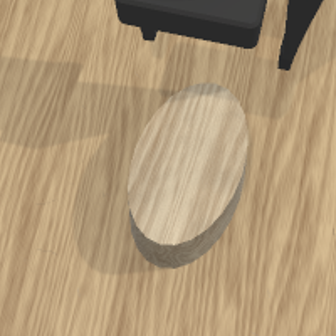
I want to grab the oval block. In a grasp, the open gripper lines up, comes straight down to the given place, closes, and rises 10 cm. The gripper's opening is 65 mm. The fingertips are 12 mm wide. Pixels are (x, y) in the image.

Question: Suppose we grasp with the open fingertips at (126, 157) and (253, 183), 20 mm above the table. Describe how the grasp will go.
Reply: It's held firmly, and lifts cleanly.
